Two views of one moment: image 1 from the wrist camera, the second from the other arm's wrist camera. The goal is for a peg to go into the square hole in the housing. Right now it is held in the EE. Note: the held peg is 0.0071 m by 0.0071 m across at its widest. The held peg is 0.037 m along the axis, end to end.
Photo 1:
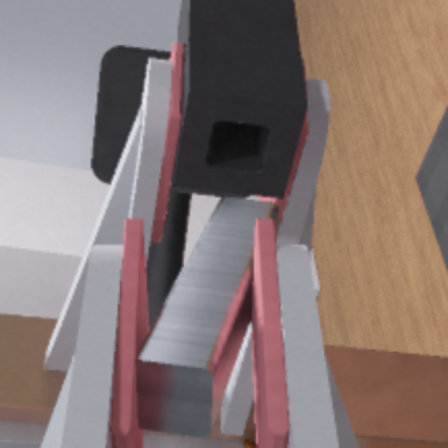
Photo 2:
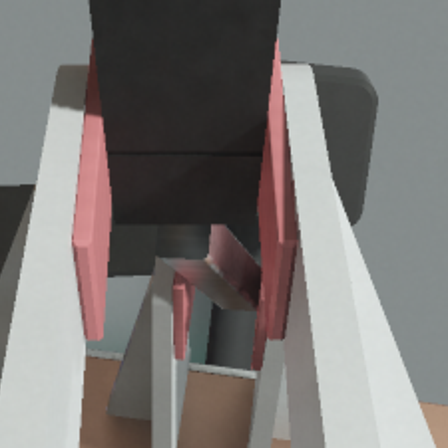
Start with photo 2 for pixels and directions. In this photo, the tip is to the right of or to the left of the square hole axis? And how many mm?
Left, 0.1 mm
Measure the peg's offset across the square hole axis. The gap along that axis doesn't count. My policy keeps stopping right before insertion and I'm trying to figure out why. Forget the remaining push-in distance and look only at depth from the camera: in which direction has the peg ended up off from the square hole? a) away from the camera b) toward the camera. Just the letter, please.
a
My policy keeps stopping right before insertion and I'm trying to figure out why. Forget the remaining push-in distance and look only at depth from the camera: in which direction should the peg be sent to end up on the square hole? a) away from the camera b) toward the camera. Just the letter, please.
b
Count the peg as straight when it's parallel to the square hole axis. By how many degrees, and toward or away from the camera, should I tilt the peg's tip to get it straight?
15 degrees, away from the camera.
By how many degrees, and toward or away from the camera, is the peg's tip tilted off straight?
15 degrees, toward the camera.
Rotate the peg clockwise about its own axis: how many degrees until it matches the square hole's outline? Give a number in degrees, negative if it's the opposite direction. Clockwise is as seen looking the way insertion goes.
+8
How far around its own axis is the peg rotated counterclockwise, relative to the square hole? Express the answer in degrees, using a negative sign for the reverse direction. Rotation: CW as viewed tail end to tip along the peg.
+8
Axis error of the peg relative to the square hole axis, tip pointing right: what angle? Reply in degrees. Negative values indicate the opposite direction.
-15
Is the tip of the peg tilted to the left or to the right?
The tip is tilted to the left.
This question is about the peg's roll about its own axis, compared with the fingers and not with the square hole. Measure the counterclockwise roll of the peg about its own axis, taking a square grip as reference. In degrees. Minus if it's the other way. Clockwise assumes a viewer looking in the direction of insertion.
-2
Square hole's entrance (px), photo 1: (238, 147)
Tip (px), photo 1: (247, 227)
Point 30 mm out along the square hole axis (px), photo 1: (245, 312)
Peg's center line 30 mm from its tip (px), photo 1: (189, 357)
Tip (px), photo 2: (183, 231)
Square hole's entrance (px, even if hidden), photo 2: (184, 167)
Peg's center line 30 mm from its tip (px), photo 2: (232, 279)
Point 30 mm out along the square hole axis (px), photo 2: (184, 288)
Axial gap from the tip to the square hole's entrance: 18.3 mm
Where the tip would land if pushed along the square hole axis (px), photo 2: (183, 150)
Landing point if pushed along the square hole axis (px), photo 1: (242, 133)
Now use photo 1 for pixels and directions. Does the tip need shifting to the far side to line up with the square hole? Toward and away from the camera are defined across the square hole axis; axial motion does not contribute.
Yes
